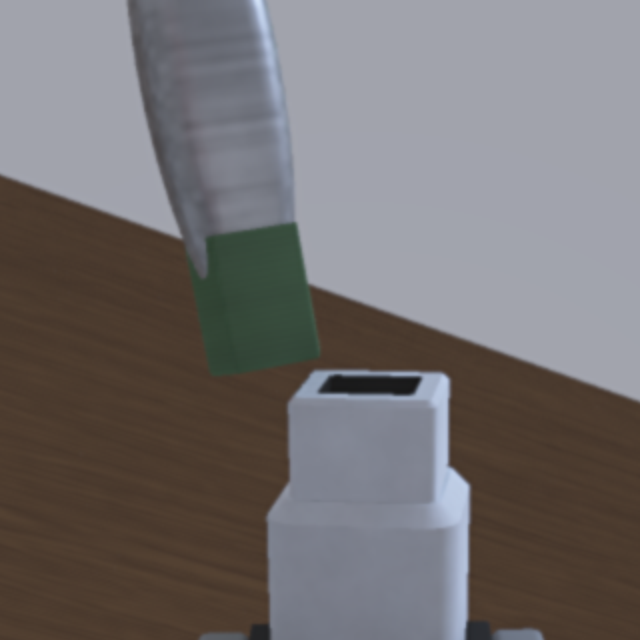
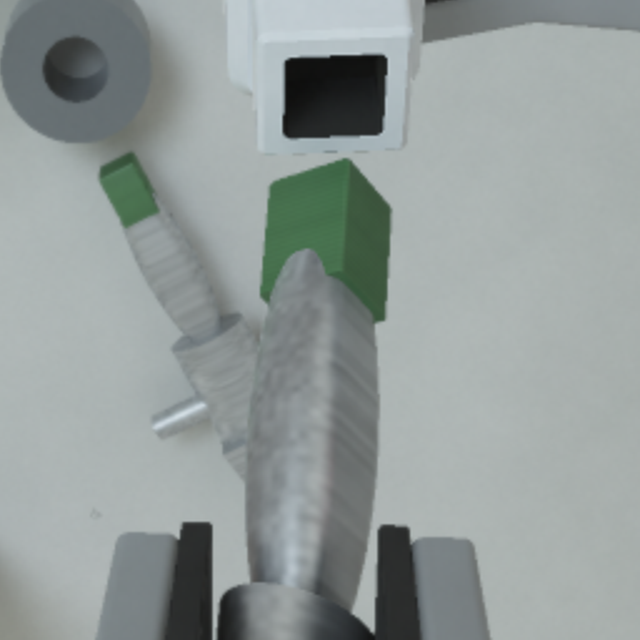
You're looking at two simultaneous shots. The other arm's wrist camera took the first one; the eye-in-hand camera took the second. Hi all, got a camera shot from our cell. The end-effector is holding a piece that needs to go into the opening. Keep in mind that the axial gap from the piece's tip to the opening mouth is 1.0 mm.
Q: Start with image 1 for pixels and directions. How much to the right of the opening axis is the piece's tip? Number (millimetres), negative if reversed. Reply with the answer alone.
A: -6.8
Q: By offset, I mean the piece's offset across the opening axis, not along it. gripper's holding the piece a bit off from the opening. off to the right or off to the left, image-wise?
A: to the left
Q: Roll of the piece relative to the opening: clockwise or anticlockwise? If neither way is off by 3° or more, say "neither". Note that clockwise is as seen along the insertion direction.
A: Anticlockwise
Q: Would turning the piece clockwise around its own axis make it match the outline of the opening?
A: Yes
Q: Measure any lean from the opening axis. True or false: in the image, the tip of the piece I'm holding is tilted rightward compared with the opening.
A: True
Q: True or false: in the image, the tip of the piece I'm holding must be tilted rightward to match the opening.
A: False
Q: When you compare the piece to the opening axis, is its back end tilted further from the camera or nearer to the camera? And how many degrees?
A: 8.9° further
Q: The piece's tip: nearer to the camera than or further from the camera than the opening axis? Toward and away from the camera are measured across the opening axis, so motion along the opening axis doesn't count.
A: Further
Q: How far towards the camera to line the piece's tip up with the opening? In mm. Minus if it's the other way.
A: +1.2
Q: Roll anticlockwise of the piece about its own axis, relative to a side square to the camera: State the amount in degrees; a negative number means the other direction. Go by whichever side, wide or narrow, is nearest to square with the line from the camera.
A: +19.1
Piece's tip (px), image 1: (265, 367)
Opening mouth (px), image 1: (370, 384)
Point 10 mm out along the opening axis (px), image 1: (370, 224)
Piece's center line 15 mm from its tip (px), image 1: (219, 127)
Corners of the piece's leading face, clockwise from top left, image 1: (209, 376), (291, 360), (322, 357), (236, 374)
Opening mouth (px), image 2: (334, 97)
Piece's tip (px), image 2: (331, 194)
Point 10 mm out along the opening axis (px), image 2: (347, 211)
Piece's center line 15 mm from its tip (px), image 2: (316, 398)
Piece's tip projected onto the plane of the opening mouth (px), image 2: (330, 183)
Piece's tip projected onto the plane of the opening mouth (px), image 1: (265, 382)
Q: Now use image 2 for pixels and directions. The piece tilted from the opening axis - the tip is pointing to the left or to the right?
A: Right
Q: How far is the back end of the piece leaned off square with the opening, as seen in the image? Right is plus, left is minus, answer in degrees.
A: -8.3°
